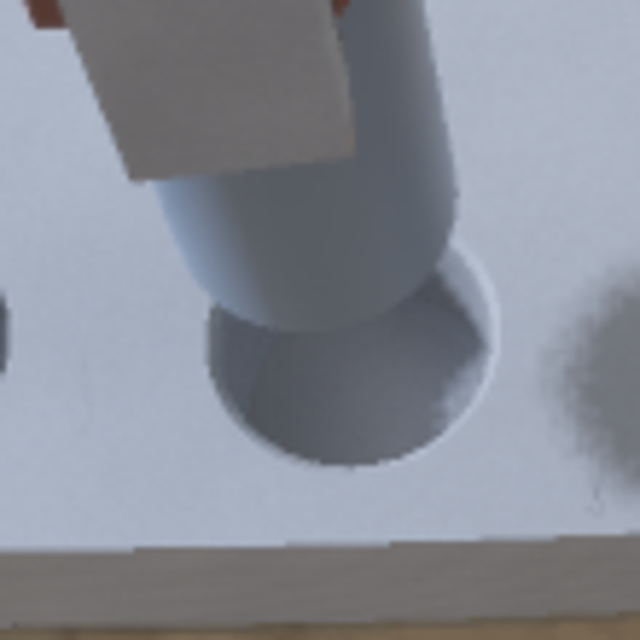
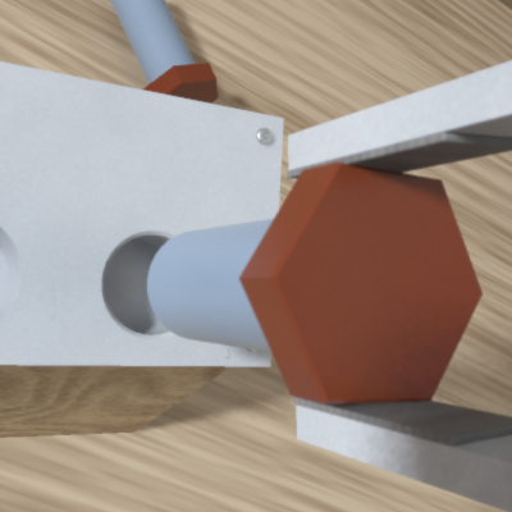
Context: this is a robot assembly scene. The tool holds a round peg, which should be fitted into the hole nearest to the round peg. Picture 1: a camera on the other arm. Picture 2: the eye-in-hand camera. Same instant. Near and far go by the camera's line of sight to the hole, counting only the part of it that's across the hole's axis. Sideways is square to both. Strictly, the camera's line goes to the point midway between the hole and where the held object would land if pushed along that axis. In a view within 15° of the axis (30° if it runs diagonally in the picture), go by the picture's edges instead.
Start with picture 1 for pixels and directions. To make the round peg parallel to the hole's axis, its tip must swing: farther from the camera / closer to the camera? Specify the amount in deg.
0°
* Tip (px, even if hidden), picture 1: (317, 211)
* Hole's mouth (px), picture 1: (352, 333)
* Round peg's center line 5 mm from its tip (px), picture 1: (308, 180)
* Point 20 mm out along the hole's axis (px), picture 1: (319, 224)
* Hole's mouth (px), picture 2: (154, 284)
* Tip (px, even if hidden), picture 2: (195, 285)
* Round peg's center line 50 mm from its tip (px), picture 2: (337, 286)
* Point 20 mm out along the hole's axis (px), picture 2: (190, 285)
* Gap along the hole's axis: 22.3 mm
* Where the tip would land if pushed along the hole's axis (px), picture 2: (155, 284)
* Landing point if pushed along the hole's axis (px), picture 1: (354, 333)
